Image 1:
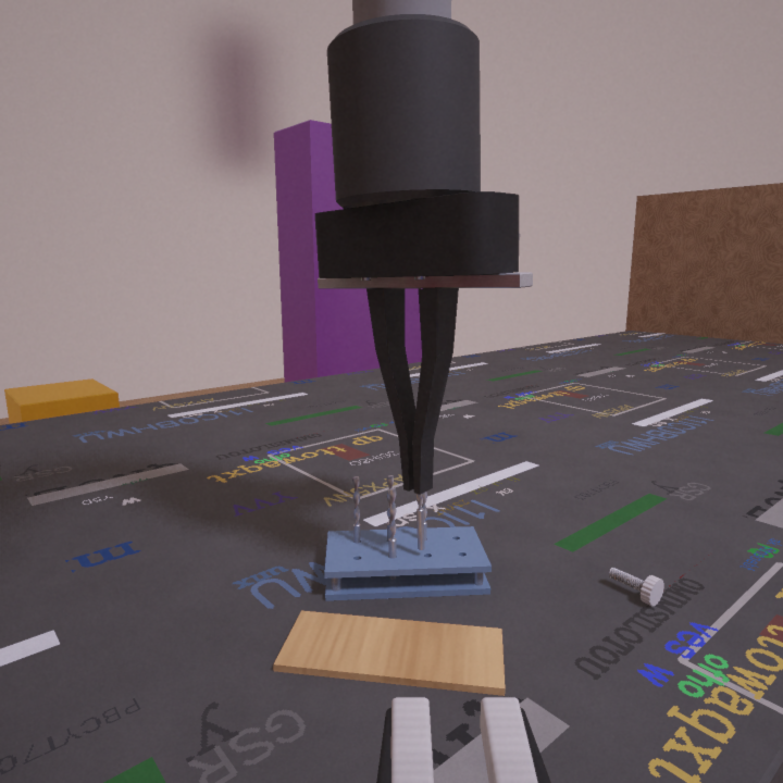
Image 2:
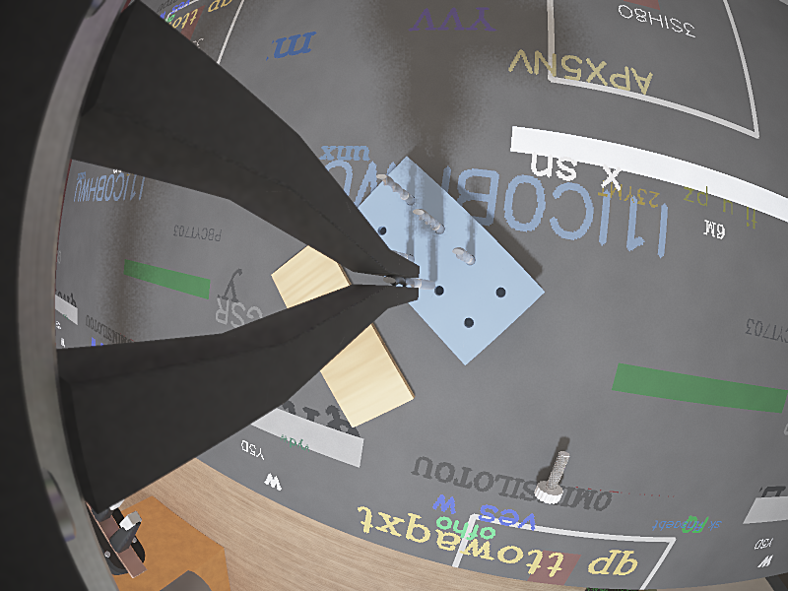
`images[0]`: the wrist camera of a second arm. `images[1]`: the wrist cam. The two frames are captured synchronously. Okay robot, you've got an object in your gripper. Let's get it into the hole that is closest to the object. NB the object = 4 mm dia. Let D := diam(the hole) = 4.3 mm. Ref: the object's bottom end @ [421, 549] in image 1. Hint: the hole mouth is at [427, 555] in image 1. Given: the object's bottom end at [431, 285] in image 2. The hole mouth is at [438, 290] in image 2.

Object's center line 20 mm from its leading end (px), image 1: [420, 514]
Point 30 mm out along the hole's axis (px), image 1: [428, 504]
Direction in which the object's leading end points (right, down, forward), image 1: [0.04, 0.98, 0.22]
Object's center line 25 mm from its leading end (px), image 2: [415, 283]
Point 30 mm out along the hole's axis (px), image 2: [423, 291]
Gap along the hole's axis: 4.0 mm
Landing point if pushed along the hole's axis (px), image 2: [433, 285]
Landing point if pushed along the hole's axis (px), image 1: [421, 555]
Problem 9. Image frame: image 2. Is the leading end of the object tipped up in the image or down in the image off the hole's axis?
Down
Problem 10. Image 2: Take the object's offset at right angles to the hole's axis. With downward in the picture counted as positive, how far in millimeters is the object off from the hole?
-2.3 mm
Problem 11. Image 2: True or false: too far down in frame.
False
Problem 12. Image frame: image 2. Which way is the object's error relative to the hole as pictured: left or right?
Left
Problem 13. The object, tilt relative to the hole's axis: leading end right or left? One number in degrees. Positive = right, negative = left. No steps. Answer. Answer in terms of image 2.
1.5
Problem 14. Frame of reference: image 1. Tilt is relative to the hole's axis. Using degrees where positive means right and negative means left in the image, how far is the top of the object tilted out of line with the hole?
-2.3°
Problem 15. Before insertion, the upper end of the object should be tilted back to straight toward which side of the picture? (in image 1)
Right
